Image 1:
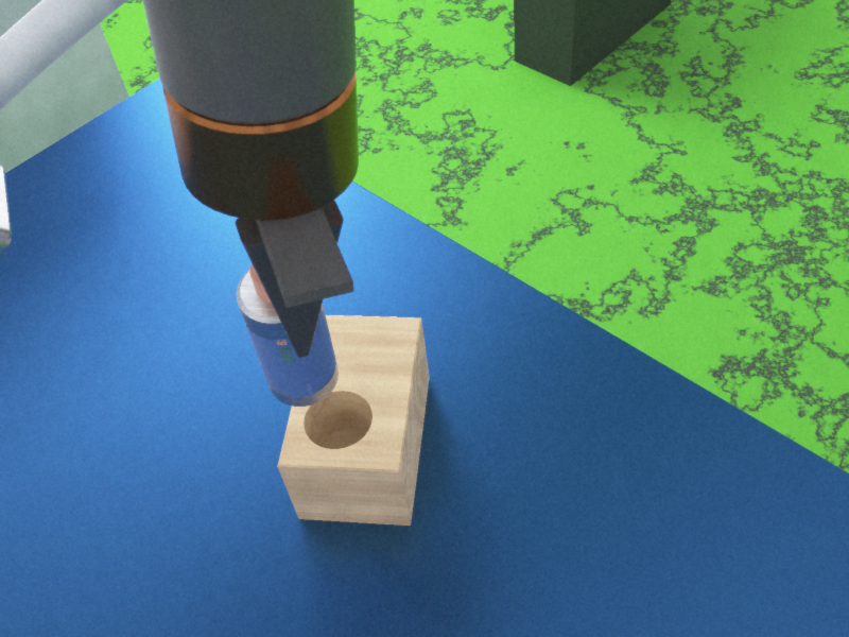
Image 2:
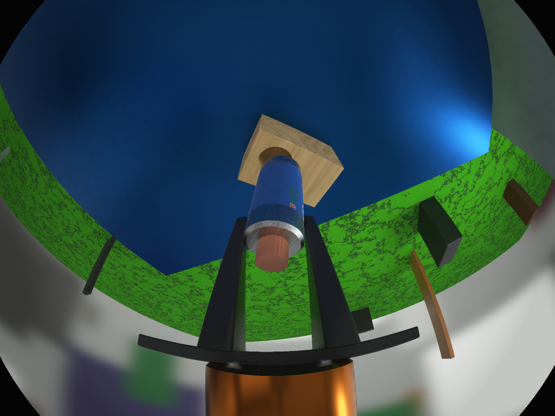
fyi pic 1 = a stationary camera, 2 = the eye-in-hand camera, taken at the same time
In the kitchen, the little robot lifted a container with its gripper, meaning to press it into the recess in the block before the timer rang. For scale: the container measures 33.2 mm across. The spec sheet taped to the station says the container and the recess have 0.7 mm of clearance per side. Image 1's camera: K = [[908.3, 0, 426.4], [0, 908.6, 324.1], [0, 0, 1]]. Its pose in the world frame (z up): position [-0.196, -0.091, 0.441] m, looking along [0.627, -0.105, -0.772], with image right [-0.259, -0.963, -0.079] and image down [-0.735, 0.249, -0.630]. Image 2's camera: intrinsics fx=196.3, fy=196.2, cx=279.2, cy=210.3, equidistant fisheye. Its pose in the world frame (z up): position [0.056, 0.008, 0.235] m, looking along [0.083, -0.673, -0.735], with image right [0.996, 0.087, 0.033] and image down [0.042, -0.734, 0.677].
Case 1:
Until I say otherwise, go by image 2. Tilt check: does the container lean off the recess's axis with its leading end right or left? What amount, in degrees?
5° right
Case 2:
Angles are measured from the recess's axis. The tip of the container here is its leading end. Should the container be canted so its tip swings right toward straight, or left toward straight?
Left
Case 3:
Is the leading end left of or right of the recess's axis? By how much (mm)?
4.6 mm right
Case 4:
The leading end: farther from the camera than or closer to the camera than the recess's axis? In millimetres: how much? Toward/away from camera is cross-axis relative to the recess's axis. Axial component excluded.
9.7 mm closer
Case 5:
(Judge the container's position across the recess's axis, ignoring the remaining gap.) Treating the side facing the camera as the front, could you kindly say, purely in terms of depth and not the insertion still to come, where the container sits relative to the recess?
In front of it
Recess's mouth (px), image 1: [338, 419]
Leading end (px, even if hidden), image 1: [303, 377]
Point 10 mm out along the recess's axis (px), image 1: [334, 408]
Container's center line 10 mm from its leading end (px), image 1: [300, 366]
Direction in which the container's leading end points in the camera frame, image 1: [0.05, 0.56, 0.83]
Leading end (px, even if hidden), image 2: [280, 172]
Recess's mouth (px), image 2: [275, 162]
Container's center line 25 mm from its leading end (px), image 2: [278, 191]
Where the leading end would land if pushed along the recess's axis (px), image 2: [279, 153]
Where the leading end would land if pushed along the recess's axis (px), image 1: [316, 419]
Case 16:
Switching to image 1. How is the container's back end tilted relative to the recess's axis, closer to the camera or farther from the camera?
Closer
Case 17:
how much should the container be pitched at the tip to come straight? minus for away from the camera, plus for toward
+5°
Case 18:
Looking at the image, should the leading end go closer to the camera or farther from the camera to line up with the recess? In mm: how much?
3.8 mm closer
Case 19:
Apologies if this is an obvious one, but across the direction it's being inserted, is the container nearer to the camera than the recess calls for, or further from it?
further
